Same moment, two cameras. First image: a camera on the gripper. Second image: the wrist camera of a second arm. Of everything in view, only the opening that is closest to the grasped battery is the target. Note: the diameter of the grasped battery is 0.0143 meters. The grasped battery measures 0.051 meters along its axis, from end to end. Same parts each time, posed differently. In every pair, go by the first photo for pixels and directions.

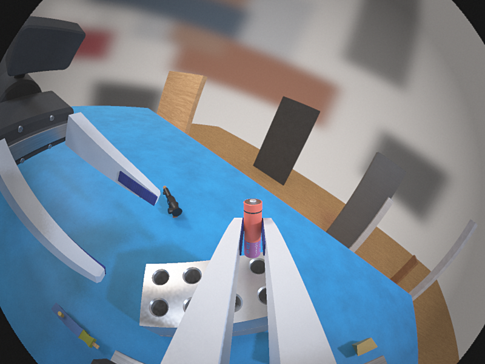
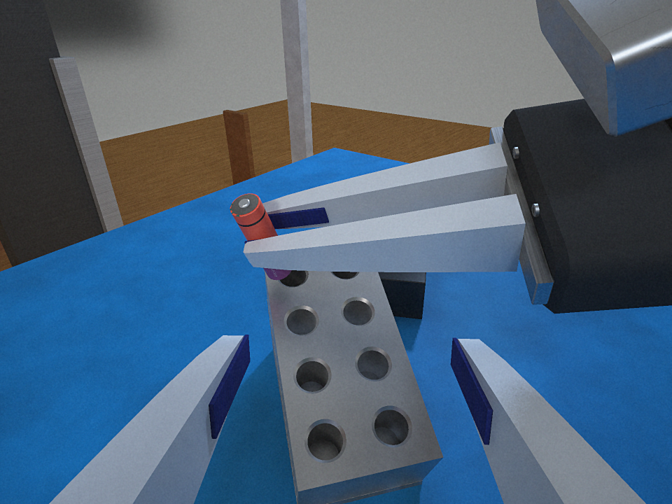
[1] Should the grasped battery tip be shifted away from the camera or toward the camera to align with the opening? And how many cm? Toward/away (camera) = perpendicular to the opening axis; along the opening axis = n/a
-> Toward, 0.6 cm
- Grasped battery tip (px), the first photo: [252, 253]
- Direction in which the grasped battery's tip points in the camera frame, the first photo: [0.00, 0.96, 0.27]

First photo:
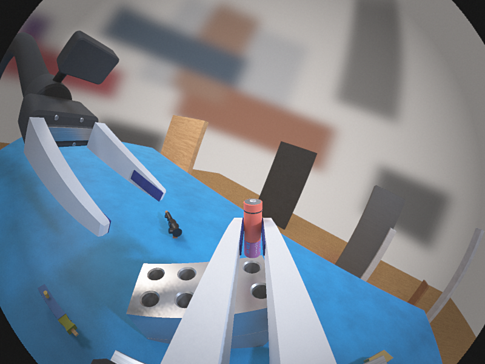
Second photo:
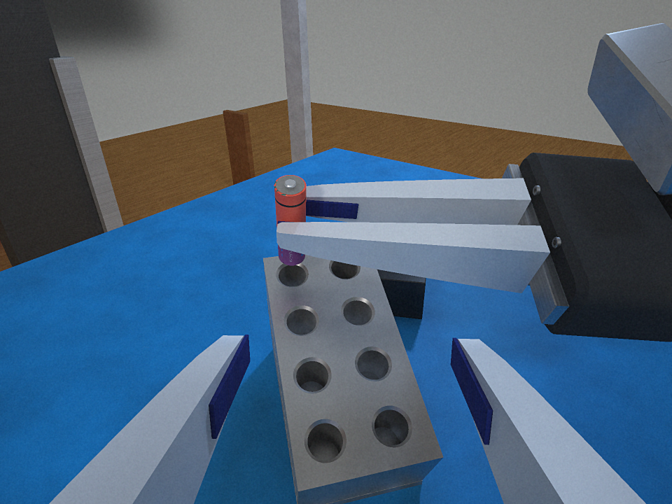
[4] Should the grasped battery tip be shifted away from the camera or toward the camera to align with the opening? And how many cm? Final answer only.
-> 0.0 cm
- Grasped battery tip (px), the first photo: [252, 253]
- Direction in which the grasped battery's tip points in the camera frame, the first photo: [0.00, 0.96, 0.27]
